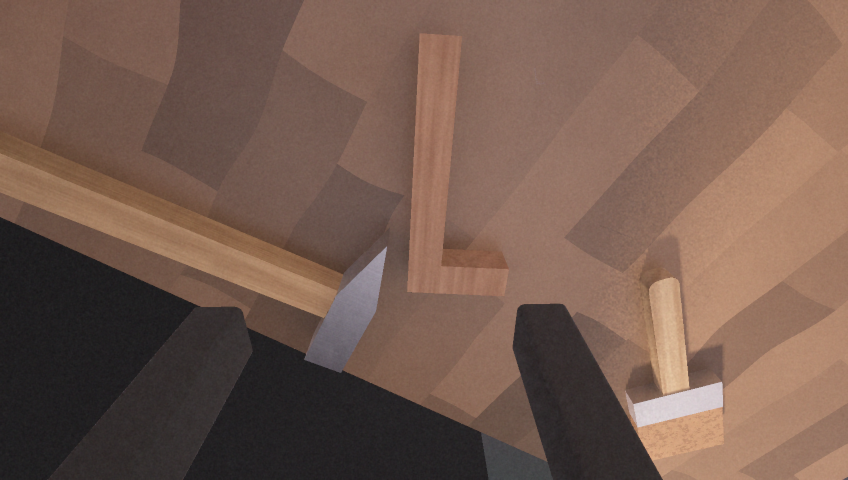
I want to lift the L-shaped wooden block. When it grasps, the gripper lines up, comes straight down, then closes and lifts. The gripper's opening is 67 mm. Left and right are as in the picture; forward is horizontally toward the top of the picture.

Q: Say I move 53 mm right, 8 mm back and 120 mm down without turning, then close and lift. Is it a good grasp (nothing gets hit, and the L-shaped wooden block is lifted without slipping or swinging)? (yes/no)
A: no
